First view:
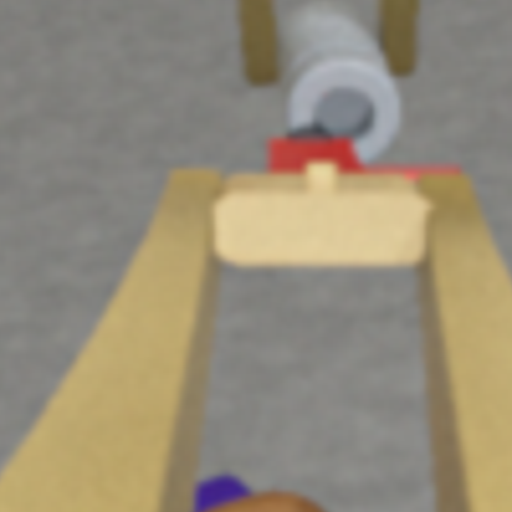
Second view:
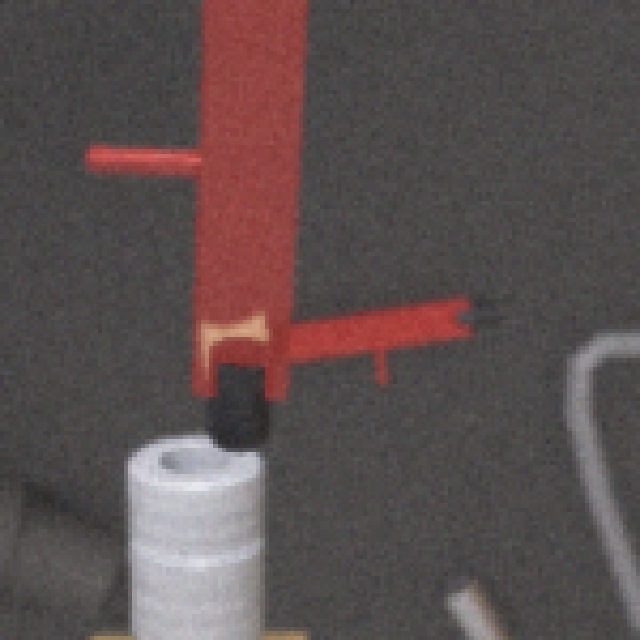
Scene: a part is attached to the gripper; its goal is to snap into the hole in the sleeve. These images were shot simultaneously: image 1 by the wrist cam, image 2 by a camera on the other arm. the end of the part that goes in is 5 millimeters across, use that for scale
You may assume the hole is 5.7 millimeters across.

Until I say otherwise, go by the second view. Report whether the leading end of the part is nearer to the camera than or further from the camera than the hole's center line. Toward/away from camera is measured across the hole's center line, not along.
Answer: further

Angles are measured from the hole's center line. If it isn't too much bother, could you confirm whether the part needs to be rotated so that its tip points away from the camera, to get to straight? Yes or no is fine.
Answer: No

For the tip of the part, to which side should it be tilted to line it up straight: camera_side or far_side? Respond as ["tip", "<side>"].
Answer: ["tip", "camera_side"]
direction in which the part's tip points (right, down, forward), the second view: [-0.02, 0.86, 0.50]
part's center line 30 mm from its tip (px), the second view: [252, 82]
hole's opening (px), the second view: [195, 459]
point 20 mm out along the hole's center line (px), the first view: [363, 187]
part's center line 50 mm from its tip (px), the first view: [319, 212]
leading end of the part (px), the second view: [237, 438]
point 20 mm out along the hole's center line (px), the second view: [191, 206]
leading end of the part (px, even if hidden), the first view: [308, 151]
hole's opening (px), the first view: [343, 116]

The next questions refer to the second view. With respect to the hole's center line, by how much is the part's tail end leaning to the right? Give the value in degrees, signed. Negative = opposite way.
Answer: 2
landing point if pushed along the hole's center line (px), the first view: [308, 149]

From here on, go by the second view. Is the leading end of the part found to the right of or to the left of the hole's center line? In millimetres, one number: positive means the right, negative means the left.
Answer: 3.3

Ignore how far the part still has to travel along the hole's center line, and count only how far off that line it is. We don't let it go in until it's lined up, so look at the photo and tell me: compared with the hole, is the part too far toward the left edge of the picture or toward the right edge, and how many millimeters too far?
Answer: Toward the right edge, 3.3 mm
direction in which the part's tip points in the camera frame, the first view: [-0.03, 0.07, 1.00]
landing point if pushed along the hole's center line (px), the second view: [237, 445]

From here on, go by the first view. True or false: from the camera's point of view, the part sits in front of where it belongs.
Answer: False

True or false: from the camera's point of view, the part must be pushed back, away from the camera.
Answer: False
